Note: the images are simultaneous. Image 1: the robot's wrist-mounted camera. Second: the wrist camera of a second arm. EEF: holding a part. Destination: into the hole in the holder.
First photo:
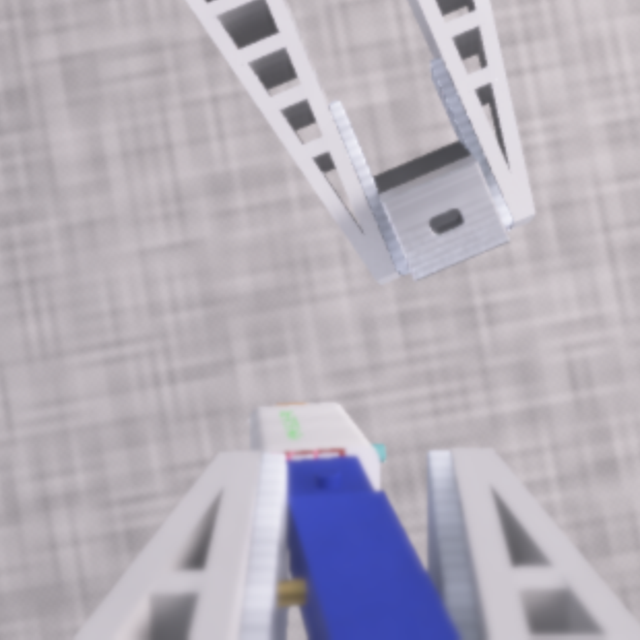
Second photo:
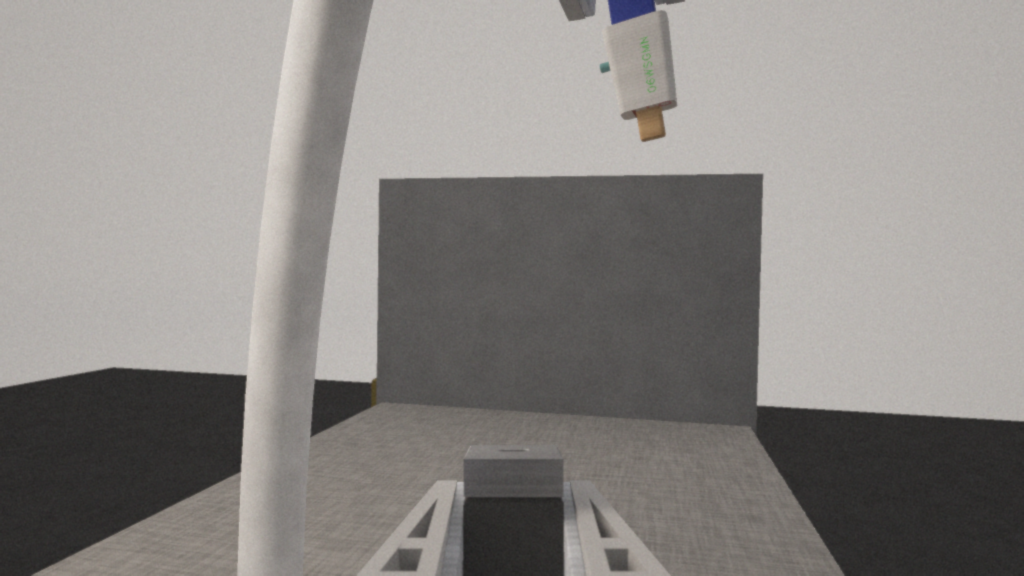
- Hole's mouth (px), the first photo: (446, 222)
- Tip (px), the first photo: (291, 412)
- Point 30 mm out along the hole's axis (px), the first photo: (472, 268)
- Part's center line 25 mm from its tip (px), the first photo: (322, 493)
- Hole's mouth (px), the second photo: (513, 450)
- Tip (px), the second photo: (653, 138)
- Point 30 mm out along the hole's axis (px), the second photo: (513, 270)
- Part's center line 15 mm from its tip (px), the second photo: (640, 57)
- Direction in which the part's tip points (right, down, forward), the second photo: [0.13, 0.98, -0.12]
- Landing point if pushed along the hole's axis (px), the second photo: (661, 449)
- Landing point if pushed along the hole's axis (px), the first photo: (294, 289)
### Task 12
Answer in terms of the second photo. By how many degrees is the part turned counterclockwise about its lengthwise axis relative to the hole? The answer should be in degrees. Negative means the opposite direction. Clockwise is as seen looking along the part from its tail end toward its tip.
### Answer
-22
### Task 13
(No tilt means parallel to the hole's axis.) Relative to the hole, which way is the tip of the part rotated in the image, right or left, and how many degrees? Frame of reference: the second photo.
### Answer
Right, 7 degrees
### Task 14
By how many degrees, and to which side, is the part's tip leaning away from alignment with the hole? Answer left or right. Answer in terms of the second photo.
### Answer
7 degrees, right
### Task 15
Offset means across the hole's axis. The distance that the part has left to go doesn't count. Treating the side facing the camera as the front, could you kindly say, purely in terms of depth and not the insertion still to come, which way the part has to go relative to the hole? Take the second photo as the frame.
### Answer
Toward the front
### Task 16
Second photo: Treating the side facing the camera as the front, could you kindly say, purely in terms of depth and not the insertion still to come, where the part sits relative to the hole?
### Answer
Behind it
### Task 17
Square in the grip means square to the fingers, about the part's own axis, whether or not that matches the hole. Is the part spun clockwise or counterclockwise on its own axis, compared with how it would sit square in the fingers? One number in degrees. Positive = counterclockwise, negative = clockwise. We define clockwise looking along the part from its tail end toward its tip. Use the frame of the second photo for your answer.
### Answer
0
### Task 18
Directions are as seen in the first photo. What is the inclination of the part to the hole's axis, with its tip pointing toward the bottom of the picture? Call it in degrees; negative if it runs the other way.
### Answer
3
